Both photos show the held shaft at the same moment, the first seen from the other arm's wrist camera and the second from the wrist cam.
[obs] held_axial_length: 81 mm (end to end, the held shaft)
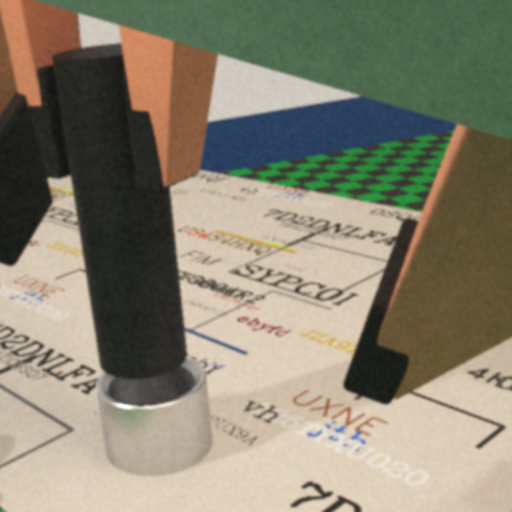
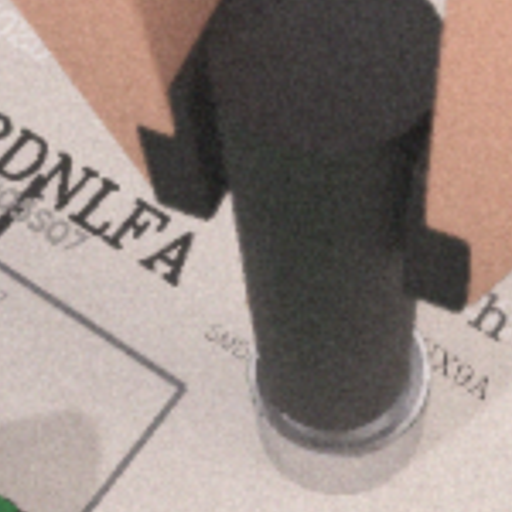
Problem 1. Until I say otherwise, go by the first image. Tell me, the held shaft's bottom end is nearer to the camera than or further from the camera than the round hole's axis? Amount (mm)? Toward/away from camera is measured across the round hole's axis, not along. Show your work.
The first image: tip at (143, 357), round hole at (150, 378)
The second image: tip at (334, 360), round hole at (339, 368)
Let g be the gap along the axis, d the offset away from the first image's camera, and s the offset to the right in the first image
s ≈ -1.3 mm
In the first image it looks 5.9 mm out along the axis: 0.88 g + 0.48 d = 5.9
In the second image it looks 1.3 mm out along the axis: 0.37 g + 0.87 d + 0.31 s = 1.3
Solving: g = 7.3 mm, d = -1.2 mm
Answer: 1.2 mm nearer
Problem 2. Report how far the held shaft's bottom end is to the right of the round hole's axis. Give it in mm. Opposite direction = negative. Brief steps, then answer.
Tip at (143, 357), round hole at (150, 378)
Gap along the axis ≈ 7.3 mm
Pushed straight in, it lands at (146, 381)
Its miss has a component of 4.6 px to the left
Scale that way ≈ 3.6 px/mm
Offset = 4.6 / 3.6 = 1.3 mm
Answer: -1.3
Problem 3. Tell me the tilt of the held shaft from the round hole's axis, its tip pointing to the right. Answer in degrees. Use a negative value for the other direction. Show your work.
Tip at (143, 357)
50 mm back along its center line: (120, 179)
If it were straight, that would be at (120, 179)
The difference has a component of 0.0 px to the right
At about 4.02 px/mm, that's 0.0 / 4.02 = 0.0 mm
Its back end leans asin(0.0 / 50) = 0° that way
Answer: 0
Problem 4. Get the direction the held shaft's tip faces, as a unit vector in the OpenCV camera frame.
[0.10, 0.90, 0.41]
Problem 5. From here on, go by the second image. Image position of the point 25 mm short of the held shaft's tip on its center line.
(333, 292)
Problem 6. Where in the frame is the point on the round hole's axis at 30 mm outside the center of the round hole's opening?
(338, 290)
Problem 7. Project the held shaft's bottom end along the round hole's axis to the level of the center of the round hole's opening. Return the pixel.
(334, 376)
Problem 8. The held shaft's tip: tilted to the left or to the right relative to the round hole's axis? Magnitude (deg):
0°
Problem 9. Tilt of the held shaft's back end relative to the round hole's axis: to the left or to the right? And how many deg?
0°
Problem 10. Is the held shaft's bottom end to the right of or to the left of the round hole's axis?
Left
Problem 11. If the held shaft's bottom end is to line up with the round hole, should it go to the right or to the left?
Right
